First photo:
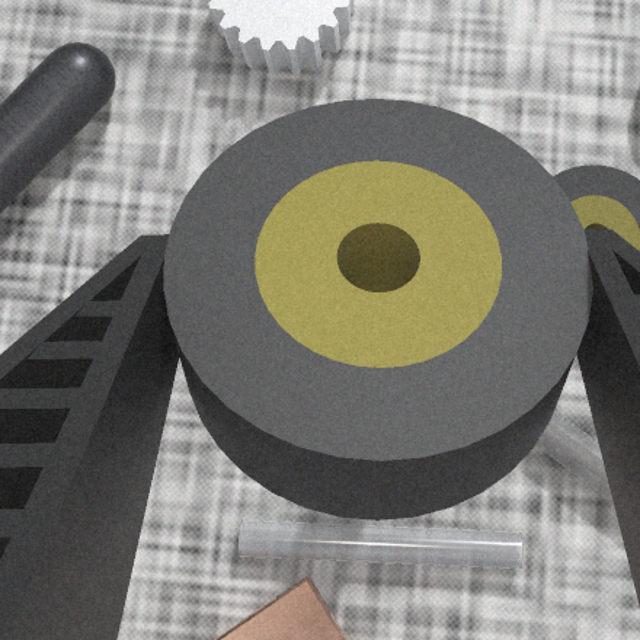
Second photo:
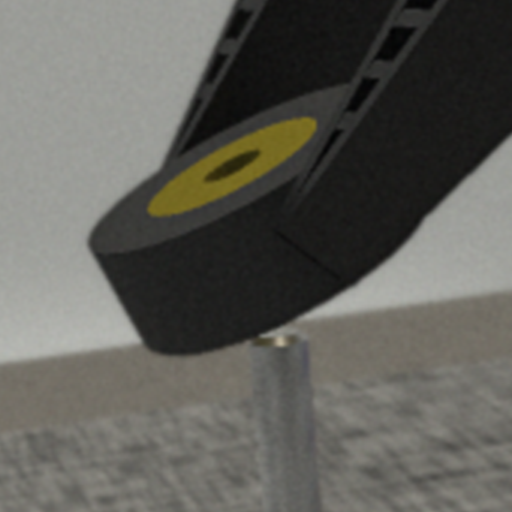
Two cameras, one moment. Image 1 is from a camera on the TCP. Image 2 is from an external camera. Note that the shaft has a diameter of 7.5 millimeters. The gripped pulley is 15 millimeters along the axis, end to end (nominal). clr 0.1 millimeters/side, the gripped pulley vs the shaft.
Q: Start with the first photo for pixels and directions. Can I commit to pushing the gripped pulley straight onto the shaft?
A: Not yet. Tilt the gripped pulley's tail end 23° down in the image, pivoting on its leading end. Shift the gripped pulley 1.4 mm right and 1.6 mm up in the image. Then push it straight on.
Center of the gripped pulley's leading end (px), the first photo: (374, 335)
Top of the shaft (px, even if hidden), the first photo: (387, 327)
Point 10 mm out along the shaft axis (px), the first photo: (388, 317)
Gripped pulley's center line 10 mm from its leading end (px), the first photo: (377, 284)
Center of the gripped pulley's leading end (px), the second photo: (288, 270)
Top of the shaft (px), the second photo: (277, 332)
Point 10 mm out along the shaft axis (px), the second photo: (270, 252)
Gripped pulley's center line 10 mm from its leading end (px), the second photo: (250, 200)
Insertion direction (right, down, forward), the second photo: [0.08, 0.98, 0.19]
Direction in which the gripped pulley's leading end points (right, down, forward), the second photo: [0.45, 0.84, 0.28]
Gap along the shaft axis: 7.7 mm
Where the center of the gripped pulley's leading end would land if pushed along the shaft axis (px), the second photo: (293, 332)
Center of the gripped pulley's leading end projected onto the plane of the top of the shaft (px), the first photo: (375, 342)
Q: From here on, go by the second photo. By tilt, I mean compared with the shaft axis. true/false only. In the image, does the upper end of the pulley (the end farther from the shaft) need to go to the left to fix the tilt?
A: false
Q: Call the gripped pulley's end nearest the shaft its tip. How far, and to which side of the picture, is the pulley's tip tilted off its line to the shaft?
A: 23° to the right
